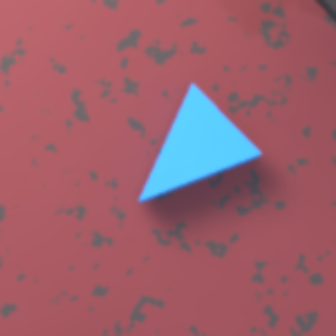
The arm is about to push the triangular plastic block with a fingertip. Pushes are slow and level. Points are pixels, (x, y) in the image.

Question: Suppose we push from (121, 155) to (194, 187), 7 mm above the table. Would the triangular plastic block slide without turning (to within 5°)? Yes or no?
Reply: No
